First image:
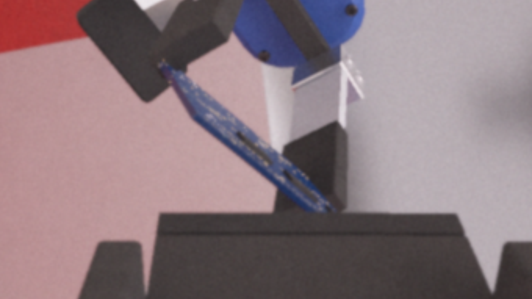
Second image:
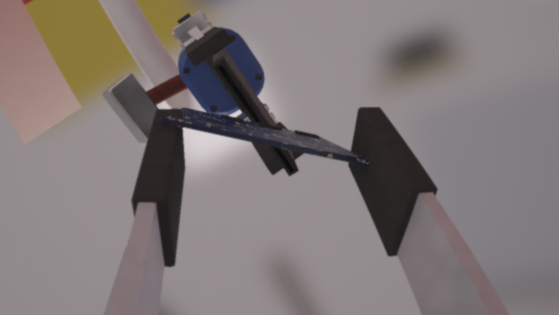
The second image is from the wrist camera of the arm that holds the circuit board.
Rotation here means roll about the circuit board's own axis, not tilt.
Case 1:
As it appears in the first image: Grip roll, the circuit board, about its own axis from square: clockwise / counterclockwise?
counterclockwise
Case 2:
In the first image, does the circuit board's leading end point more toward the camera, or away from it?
toward
